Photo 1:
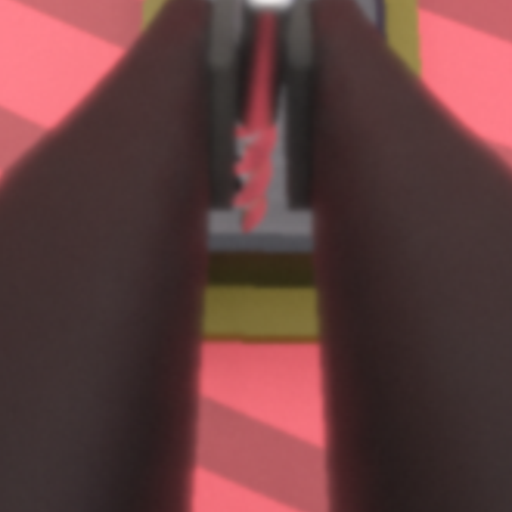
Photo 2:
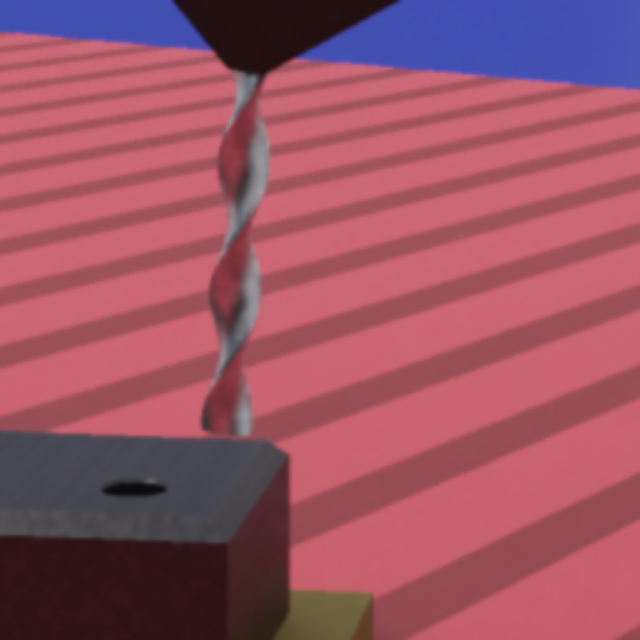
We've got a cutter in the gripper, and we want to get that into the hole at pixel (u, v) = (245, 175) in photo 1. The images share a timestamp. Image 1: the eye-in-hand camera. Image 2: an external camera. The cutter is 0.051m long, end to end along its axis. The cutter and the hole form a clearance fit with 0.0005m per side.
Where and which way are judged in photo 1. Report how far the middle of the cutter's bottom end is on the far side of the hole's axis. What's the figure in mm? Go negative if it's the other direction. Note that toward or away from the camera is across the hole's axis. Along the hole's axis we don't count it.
-6.5
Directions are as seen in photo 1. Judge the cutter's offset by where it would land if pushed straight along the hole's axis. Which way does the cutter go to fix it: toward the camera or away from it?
Away from the camera, 6.5 mm.
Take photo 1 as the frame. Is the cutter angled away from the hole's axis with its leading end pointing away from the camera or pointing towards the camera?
away
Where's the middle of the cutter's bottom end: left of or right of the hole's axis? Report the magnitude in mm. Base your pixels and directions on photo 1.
right, 0.3 mm
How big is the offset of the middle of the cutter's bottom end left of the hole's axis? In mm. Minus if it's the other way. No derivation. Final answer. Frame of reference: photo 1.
-0.3
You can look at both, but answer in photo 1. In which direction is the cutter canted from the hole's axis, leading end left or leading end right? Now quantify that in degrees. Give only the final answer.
left, 1°
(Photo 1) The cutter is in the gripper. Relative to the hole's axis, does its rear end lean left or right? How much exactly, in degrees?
right, 1°
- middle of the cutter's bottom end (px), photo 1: [247, 216]
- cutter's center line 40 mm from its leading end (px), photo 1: [262, 51]
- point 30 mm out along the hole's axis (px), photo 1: [245, 39]
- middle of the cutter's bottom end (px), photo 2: [226, 432]
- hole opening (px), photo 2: [134, 487]
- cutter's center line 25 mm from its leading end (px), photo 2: [249, 80]
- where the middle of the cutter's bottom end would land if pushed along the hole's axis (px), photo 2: [226, 489]
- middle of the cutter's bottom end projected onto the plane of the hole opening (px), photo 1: [247, 230]
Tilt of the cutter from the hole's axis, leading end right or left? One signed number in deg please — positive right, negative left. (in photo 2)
-4
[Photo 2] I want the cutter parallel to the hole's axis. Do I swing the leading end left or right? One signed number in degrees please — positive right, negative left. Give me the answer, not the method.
+4
